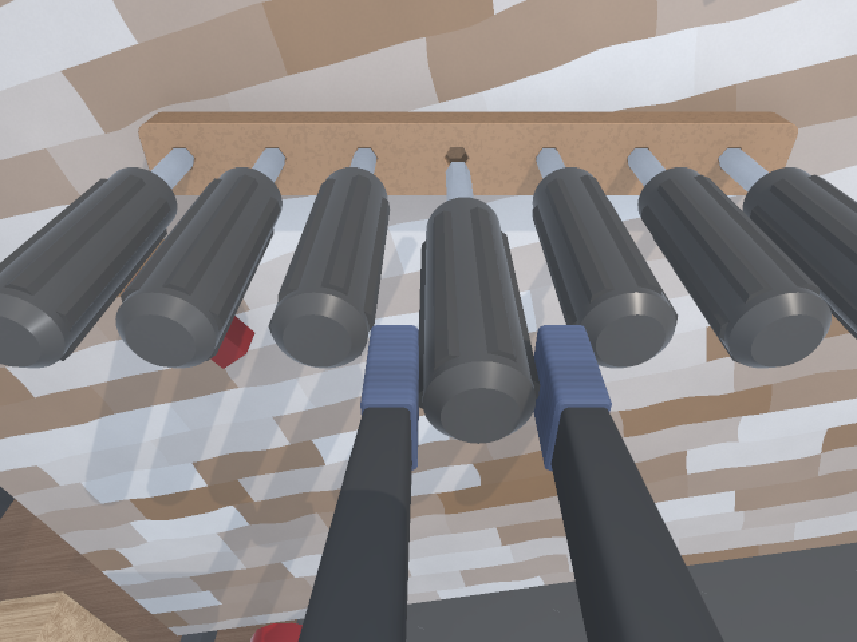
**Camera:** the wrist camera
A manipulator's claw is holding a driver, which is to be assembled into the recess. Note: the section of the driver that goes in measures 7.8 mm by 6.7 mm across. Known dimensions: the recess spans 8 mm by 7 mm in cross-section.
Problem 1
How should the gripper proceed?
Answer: It's lined up and straight, so push it straight in.
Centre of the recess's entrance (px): (456, 158)
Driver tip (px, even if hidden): (457, 171)
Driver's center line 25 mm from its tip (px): (460, 205)
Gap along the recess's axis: 11 mm
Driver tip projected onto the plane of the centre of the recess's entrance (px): (456, 158)
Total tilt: 0 degrees
